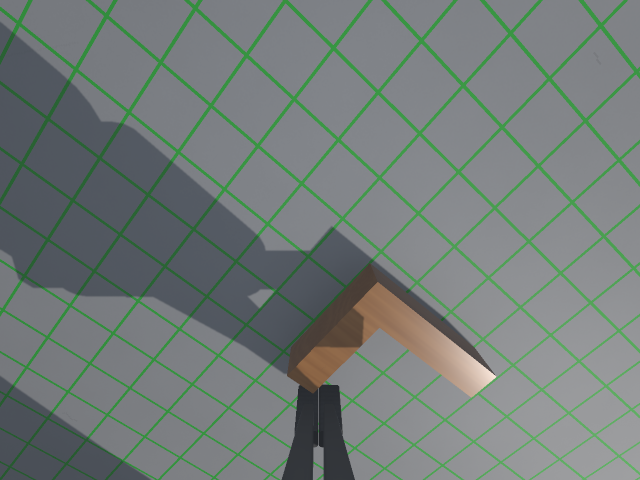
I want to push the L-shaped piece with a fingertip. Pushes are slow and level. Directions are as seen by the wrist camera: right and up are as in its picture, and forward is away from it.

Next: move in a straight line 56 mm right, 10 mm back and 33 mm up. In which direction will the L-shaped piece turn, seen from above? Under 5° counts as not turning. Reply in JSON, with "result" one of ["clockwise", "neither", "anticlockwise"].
{"result": "anticlockwise"}
